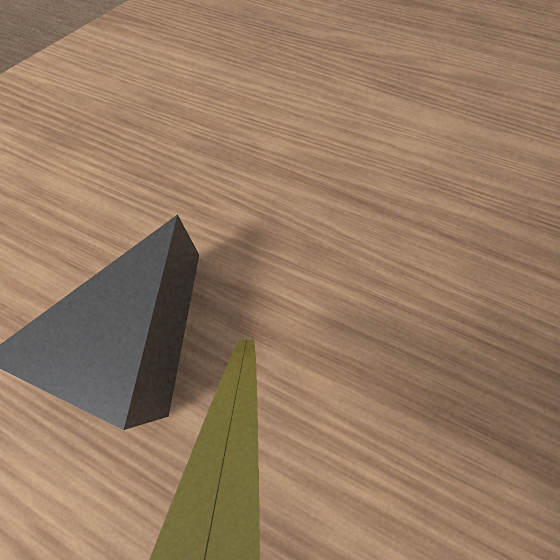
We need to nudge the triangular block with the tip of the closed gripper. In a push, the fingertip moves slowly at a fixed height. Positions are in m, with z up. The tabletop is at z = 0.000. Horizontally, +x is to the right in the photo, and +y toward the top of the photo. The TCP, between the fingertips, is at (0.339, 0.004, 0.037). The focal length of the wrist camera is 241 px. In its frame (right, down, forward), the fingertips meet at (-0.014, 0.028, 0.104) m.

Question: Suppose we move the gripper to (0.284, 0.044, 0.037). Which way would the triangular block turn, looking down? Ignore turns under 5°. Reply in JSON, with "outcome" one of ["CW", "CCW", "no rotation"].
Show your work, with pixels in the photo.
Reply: The push goes from (247, 344) to (137, 259).
In the photo, it goes mostly left.
The center of mass is at (128, 330). Projected to the push's height, it's at (108, 322).
The push's line passes above the center of mass.
Pushing left, above the center of mass, turns it counterclockwise.
Answer: {"outcome": "CCW"}

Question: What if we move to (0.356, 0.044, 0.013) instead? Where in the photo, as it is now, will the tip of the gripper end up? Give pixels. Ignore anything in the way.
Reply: (283, 281)

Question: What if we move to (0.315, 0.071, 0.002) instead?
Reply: (220, 249)
